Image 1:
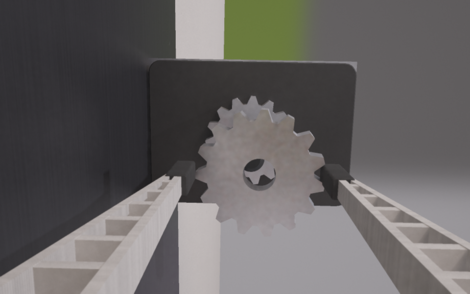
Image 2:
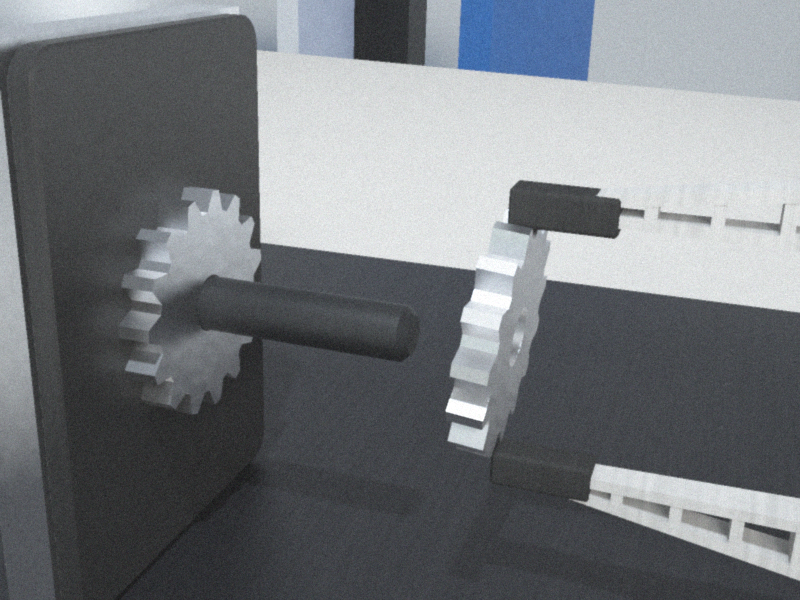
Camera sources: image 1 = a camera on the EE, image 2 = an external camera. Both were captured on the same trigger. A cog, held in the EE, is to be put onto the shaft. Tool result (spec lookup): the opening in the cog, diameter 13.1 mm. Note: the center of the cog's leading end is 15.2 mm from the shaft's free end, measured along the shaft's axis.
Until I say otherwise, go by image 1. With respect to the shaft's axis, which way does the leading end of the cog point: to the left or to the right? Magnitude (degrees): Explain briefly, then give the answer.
Leading end at [260, 170]
10 mm back along its center line: [258, 176]
If it were straight, that would be at [261, 176]
The difference has a component of 2.3 px to the left
At about 2.59 px/mm, that's 2.3 / 2.59 = 0.9 mm
Its rear end leans asin(0.9 / 10) = 5° that way, so its leading end points to the right
Final answer: Right, 5°
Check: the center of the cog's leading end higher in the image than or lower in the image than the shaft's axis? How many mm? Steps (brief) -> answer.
Leading end at [260, 170], shaft at [251, 159]
Gap along the axis ≈ 15.2 mm
Pushed straight on, it lands at [258, 162]
Its miss has a component of 2.5 px toward the bottom of the picture
Scale that way ≈ 2.17 px/mm
Offset = 2.5 / 2.17 = 1.2 mm
Final answer: Lower, 1.2 mm
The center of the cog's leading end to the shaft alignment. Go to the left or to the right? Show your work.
Leading end at [260, 170], shaft at [251, 159]
Gap along the axis ≈ 15.2 mm
Pushed straight on, it lands at [258, 162]
Its miss has a component of 7.9 px to the right
Scale that way ≈ 2.22 px/mm
Offset = 7.9 / 2.22 = 3.6 mm
Final answer: Left
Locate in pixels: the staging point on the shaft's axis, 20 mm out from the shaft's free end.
[251, 170]
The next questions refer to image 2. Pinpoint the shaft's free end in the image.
[413, 335]
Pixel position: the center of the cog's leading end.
[484, 328]
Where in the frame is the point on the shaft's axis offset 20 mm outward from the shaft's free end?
[504, 349]
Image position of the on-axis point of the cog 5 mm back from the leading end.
[507, 334]
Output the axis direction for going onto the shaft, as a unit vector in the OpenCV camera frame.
[-0.94, -0.14, 0.30]
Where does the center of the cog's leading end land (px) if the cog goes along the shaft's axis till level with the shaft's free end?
[415, 317]
